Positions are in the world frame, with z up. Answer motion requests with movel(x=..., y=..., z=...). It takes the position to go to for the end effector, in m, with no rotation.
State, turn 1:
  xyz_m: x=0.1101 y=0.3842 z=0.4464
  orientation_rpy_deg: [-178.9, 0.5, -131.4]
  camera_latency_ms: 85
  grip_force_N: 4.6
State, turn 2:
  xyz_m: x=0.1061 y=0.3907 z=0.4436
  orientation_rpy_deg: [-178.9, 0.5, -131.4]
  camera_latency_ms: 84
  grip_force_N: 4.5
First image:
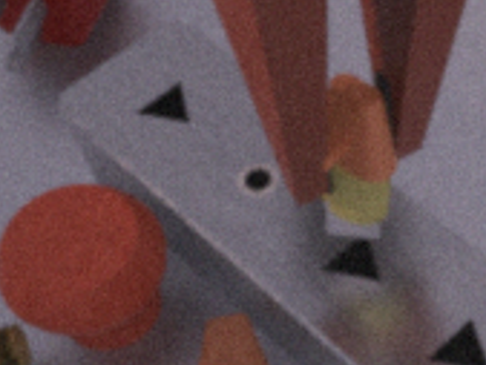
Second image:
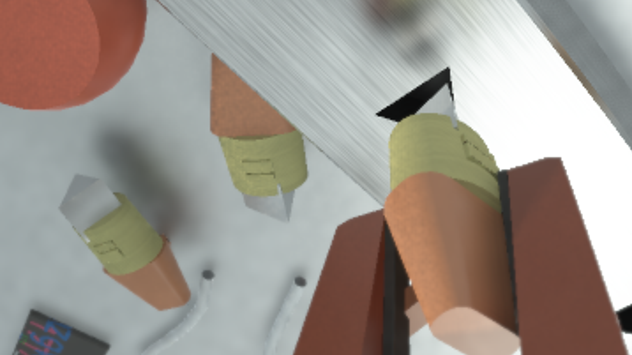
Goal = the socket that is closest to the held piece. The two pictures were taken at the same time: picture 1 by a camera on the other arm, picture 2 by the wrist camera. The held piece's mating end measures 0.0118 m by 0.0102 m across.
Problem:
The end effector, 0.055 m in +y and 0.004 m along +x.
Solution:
movel(x=0.1101, y=0.4457, z=0.4436)

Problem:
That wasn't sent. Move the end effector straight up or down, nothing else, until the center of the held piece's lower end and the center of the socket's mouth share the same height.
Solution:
movel(x=0.1061, y=0.3907, z=0.4348)
